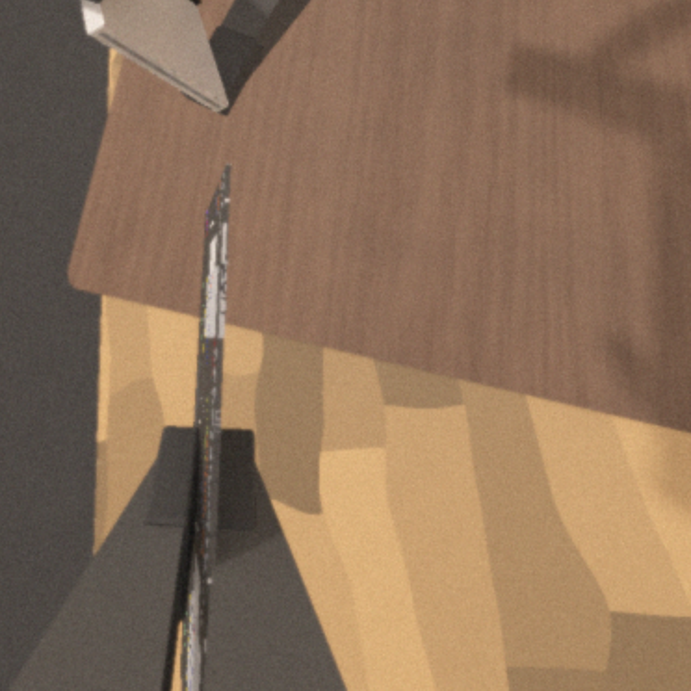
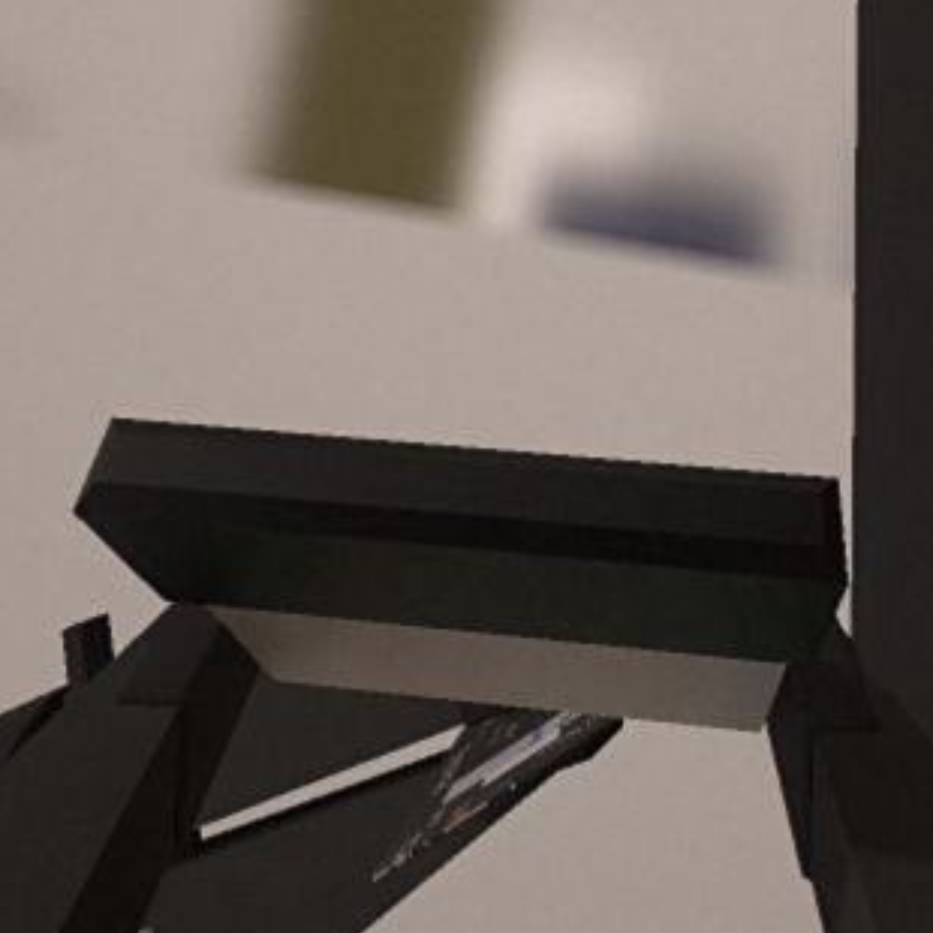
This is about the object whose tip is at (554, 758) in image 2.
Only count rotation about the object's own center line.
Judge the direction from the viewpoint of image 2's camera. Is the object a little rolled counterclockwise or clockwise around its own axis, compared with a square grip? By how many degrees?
Counterclockwise, 7°

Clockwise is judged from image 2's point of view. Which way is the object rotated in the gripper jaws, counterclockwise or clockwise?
Counterclockwise
